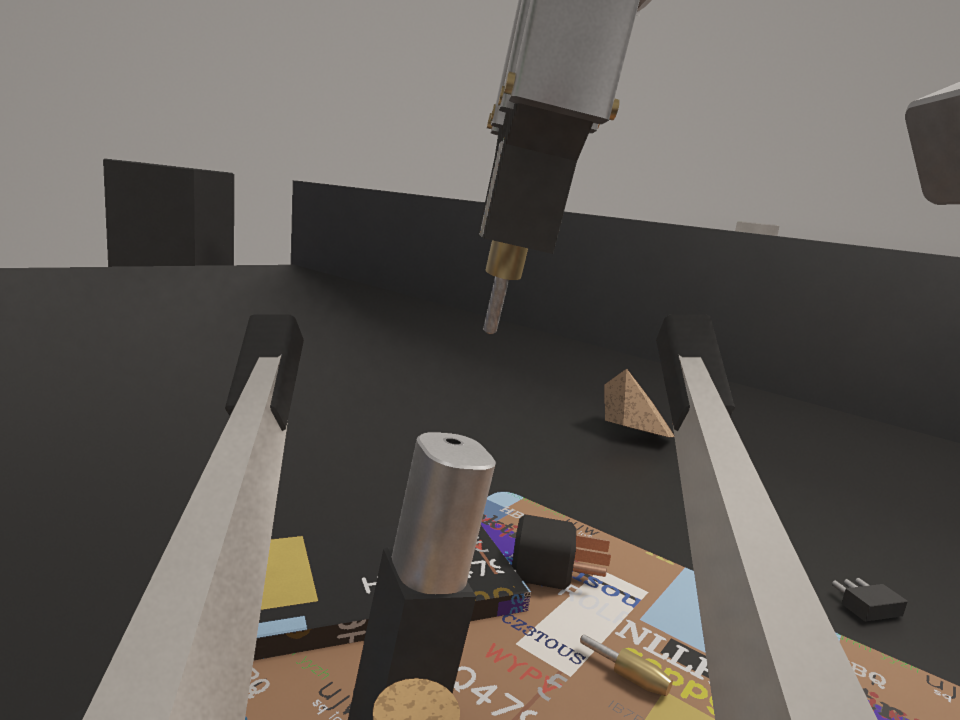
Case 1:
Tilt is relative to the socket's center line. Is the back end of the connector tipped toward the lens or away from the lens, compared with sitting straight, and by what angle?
Toward the lens, 12°
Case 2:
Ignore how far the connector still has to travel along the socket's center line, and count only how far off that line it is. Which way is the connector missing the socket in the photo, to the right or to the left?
It's missing it to the right.
